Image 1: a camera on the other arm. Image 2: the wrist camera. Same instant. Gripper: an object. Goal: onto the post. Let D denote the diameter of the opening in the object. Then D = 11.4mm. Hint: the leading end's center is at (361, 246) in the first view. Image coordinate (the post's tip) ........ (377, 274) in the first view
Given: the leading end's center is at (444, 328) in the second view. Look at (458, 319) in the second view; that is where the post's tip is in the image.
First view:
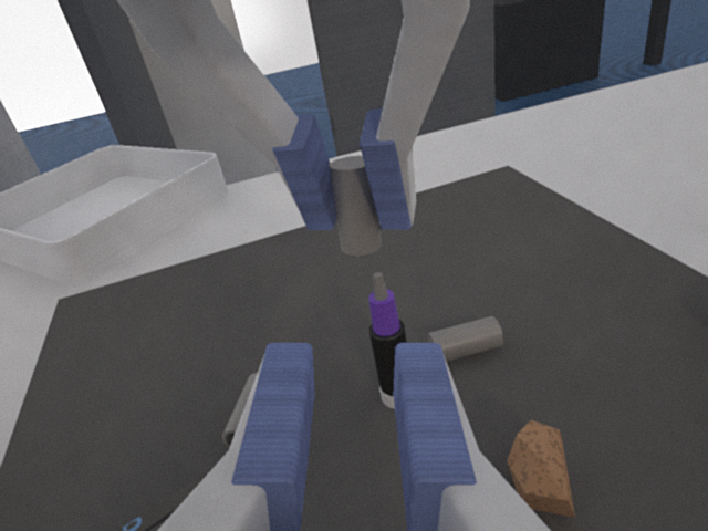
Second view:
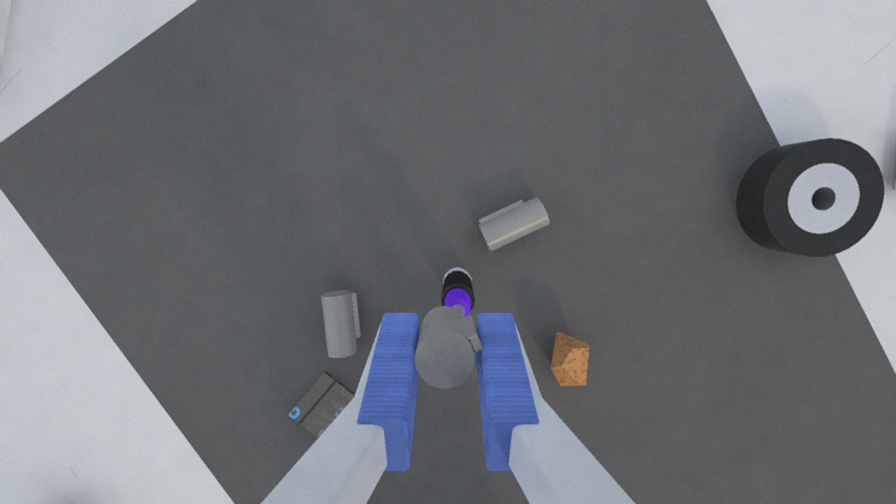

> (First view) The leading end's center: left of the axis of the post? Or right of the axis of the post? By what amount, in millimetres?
Left, 4 mm
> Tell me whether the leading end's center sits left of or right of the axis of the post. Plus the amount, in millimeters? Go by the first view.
Left, 4 mm
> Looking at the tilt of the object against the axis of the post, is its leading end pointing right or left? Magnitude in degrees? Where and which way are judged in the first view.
Left, 3°
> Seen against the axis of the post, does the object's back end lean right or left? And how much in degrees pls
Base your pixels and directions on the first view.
Right, 3°
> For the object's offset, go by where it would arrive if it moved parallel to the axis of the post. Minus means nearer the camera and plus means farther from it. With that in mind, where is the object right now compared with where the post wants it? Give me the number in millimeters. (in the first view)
+2 mm
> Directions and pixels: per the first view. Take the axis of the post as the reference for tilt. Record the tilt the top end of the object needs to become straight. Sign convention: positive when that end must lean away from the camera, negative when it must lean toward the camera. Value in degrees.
-4°
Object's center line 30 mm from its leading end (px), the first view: (351, 165)
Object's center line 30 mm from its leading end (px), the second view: (444, 357)
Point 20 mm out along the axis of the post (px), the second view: (458, 339)
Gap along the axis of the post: 12 mm
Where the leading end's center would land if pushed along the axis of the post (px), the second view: (445, 317)
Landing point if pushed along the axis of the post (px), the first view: (366, 273)
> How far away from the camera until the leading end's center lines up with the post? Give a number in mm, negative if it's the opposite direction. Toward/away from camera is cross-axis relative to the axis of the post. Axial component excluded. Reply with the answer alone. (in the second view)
0
